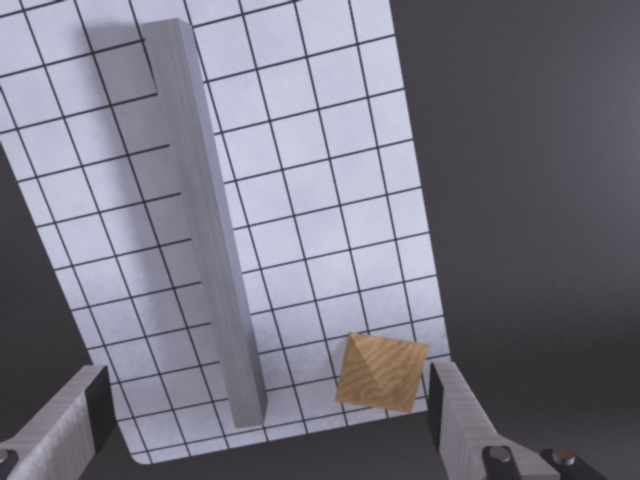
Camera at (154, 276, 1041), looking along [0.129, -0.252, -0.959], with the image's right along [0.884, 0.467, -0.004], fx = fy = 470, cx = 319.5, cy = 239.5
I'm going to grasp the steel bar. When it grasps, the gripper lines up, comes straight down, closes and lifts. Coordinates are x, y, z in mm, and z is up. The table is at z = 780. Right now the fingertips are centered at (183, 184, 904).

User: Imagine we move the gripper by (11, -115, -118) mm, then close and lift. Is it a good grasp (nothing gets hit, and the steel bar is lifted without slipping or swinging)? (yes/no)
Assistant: no
